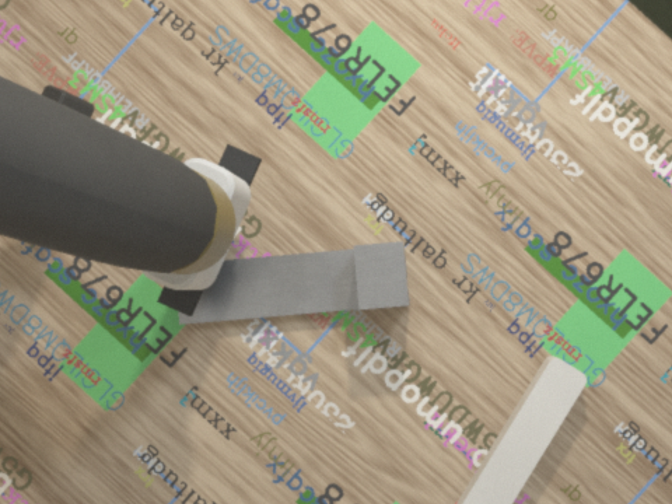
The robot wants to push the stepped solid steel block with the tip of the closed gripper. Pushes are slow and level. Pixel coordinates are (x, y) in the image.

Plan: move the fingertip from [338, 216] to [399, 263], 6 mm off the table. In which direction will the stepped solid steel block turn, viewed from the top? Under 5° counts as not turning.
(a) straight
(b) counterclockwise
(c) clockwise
c
